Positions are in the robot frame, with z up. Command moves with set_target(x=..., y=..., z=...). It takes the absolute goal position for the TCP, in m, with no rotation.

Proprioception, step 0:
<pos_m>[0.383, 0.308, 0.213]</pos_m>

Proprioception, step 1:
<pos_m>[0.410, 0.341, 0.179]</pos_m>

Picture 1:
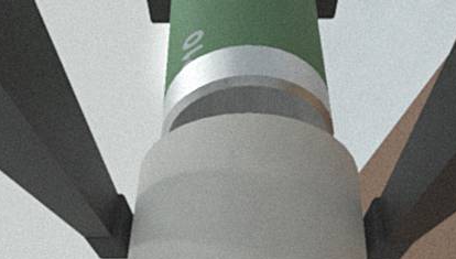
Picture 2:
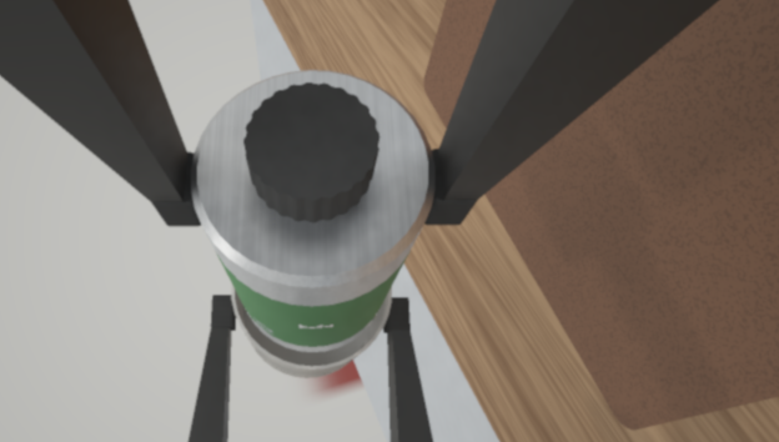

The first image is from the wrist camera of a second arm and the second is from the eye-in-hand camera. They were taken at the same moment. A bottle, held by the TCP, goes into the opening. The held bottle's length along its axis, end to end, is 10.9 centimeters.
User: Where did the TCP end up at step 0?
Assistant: [0.383, 0.308, 0.213]

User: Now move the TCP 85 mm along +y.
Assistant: set_target(x=0.410, y=0.426, z=0.179)
